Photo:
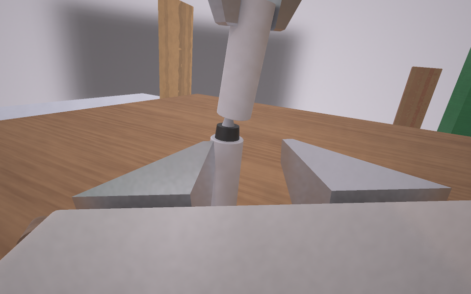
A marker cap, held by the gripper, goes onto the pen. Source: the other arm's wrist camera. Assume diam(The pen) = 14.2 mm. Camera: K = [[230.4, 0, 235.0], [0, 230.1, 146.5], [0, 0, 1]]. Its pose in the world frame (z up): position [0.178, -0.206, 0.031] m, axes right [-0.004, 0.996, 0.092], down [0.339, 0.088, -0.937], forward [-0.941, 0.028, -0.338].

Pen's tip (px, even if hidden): [228, 117]
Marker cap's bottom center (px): [233, 114]
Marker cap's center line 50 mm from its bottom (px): [254, 7]
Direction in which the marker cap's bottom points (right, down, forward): [-0.18, 0.89, 0.41]
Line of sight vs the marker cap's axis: 73 deg
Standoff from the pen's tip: 2.4 mm
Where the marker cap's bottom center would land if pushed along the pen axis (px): [233, 119]
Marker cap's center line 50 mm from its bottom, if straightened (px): [243, 7]
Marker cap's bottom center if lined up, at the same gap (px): [229, 112]
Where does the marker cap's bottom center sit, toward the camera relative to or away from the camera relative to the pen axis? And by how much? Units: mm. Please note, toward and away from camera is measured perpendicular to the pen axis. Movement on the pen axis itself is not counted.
Hard to tell from this view: probably between 11.0 mm toward and 0.0 mm. A closer look or another angle would help.
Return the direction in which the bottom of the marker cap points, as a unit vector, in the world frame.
[-0.09, -0.09, -0.99]
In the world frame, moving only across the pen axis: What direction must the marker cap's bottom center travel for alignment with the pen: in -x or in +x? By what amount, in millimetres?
Unclear from this view: somewhere between 7.0 mm -x and 5.0 mm +x. I'd look again from closer, or from another side.
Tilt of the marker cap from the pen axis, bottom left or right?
Left
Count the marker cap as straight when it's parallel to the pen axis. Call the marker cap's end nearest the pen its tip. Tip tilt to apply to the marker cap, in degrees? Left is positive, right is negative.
-5°
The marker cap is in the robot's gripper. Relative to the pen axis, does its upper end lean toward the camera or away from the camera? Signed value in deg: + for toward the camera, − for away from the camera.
+5
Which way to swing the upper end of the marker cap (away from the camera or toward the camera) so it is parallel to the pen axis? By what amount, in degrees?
Away, 5 deg
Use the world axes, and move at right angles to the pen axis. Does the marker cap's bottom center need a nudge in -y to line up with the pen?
Yes
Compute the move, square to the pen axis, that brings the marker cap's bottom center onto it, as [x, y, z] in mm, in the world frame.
[-4.8, -2.5, 0.0]
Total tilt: 7 deg
